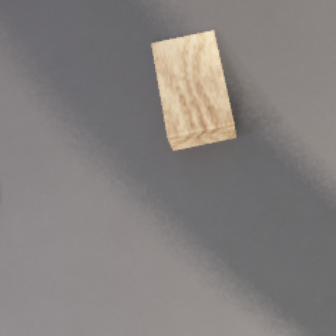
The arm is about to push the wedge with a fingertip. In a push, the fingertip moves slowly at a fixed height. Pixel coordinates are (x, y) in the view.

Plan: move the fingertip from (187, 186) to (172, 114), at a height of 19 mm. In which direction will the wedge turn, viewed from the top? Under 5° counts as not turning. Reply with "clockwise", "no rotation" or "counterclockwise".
clockwise
